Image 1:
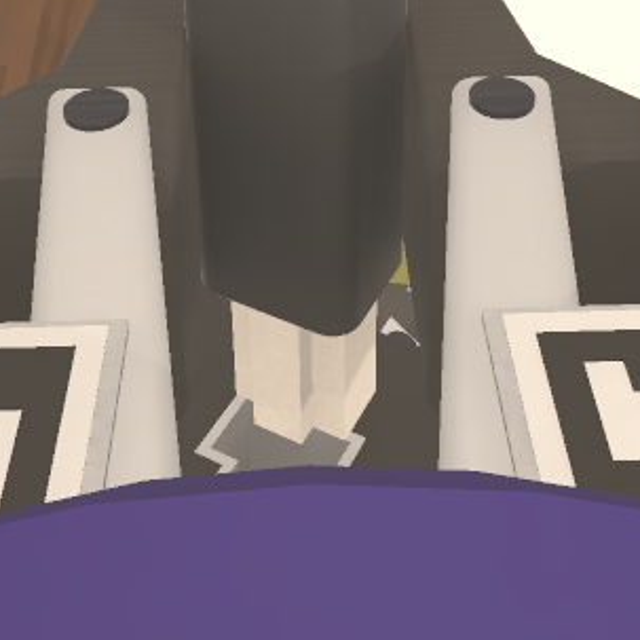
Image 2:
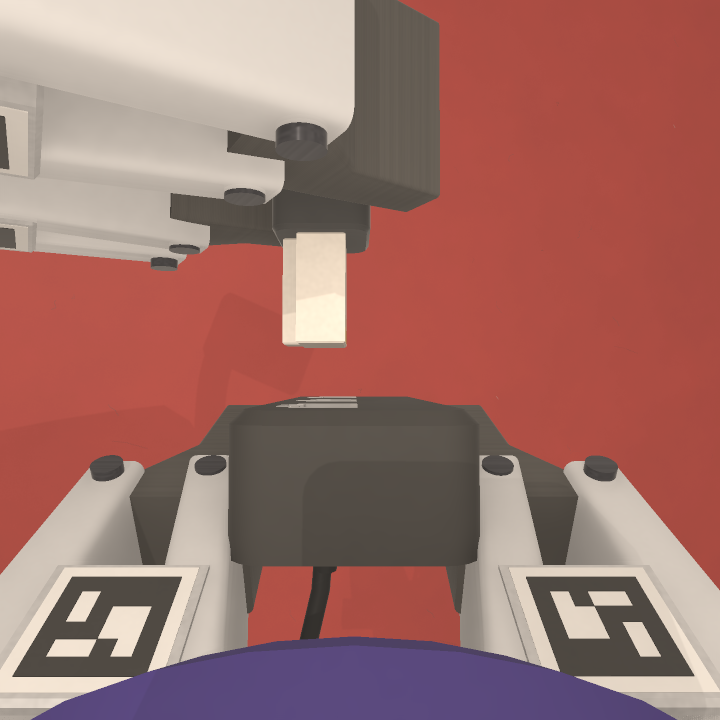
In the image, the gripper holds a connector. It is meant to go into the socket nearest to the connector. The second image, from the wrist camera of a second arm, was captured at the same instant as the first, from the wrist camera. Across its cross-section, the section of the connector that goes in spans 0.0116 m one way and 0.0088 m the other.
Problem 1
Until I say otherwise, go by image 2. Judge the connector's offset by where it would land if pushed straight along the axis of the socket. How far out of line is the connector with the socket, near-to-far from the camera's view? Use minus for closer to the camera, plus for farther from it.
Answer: -3.2 mm
